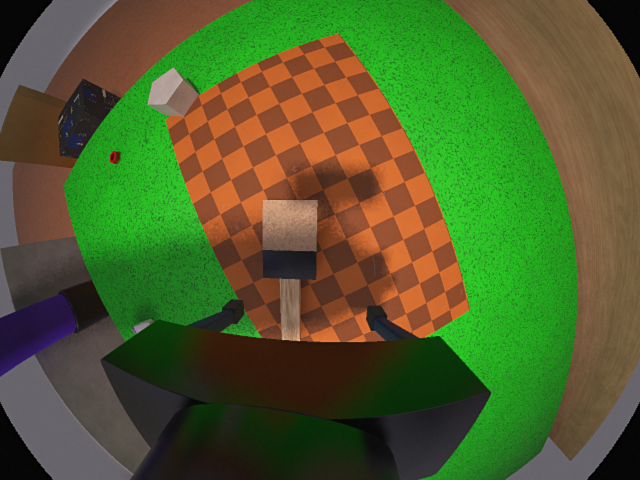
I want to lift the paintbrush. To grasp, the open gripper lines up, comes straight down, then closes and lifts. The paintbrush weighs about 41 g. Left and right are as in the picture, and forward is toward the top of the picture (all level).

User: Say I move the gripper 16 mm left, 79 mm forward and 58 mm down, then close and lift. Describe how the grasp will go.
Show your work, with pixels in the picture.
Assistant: Open fingertips: (244, 203) and (339, 204)
Their height above the table: 4 mm
Way in: clear.
The fingers overlap it by 8 mm from their tips.
Width at the pads: 48 mm
Once gripped, the pads press on it head-on.
Weight: about 41 g
Center of mass: (290, 268), 61 mm horizontally from the middle of where it's gripped
The pads can hold that.
Answer: It's held firmly, and lifts cleanly.

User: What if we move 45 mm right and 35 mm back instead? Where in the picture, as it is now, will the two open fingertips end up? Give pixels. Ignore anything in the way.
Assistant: (306, 351) and (416, 347)

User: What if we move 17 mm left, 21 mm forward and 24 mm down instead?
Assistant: (232, 272) and (340, 277)
